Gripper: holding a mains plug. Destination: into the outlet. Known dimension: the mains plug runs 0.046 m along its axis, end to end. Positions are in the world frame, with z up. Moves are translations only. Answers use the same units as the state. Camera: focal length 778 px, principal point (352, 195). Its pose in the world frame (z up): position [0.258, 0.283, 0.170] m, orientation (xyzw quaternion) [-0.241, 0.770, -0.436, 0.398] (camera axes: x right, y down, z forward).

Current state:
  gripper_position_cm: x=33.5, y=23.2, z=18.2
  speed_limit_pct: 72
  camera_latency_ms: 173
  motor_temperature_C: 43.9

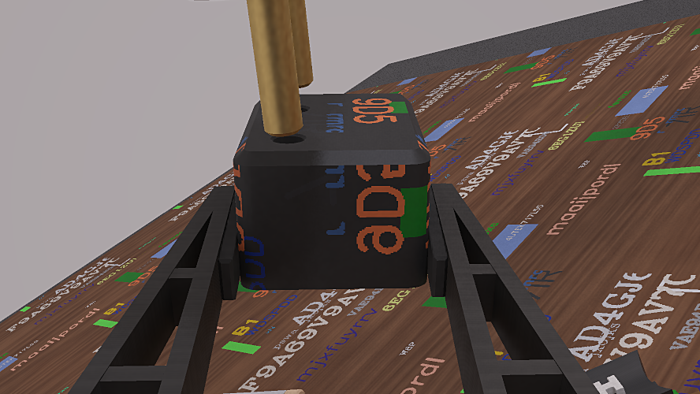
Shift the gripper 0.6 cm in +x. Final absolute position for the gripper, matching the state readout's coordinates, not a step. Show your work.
Now at x=33.5, y=23.2, z=18.2
Move by x=0.6, y=0.0, z=0.0
x: 33.5 + 0.6 = 34.1
y: 23.2 + 0.0 = 23.2
z: 18.2 + 0.0 = 18.2
Answer: x=34.1, y=23.2, z=18.2
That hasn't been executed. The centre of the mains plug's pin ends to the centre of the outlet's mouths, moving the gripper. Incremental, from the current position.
x=3.4, y=-1.7, z=-0.9
